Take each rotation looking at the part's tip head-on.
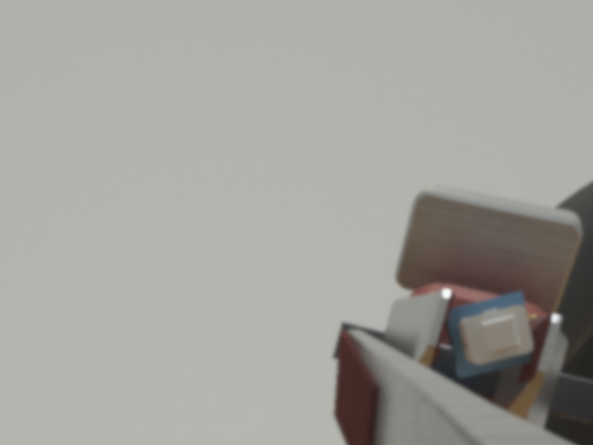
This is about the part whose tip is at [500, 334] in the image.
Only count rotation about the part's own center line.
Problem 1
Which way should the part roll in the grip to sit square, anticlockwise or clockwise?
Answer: clockwise
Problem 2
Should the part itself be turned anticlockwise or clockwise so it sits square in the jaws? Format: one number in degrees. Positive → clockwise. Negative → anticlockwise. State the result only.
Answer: 28
